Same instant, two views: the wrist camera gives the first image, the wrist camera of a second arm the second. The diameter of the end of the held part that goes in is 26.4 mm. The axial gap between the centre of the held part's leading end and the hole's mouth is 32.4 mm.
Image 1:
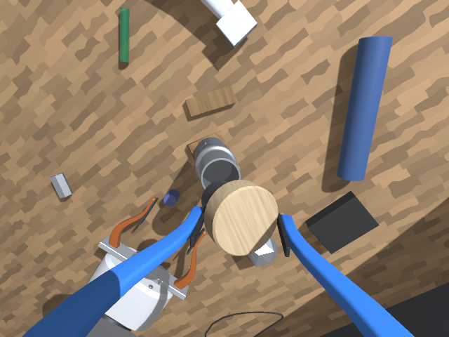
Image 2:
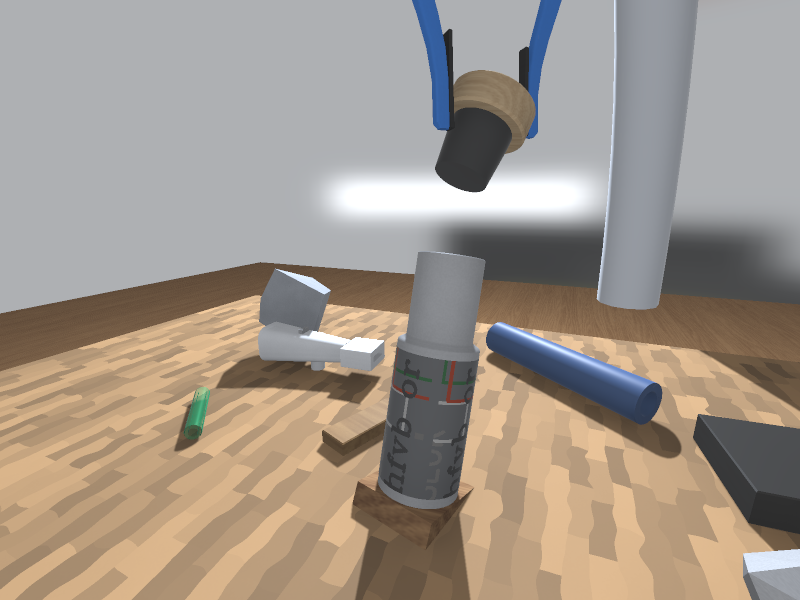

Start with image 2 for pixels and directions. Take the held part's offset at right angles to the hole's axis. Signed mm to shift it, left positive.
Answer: -1.3 mm
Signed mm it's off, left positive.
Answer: 1.3 mm
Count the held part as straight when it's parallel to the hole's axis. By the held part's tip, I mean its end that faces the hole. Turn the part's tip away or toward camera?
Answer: away
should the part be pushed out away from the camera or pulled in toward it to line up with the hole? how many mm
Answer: pushed out away from the camera, 6.0 mm
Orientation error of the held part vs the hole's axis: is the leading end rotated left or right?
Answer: Left
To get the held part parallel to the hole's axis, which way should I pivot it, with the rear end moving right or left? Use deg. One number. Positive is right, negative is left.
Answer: -14.8
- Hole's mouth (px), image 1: (221, 178)
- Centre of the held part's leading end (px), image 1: (218, 198)
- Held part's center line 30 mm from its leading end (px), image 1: (242, 217)
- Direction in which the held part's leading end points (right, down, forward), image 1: [-0.41, -0.22, 0.88]
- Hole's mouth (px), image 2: (451, 256)
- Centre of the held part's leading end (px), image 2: (460, 177)
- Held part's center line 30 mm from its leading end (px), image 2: (487, 115)
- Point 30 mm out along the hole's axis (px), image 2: (461, 187)
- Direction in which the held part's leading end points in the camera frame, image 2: [-0.40, 0.91, -0.08]
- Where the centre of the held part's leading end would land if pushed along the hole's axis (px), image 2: (448, 254)
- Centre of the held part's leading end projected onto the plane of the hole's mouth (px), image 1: (214, 183)
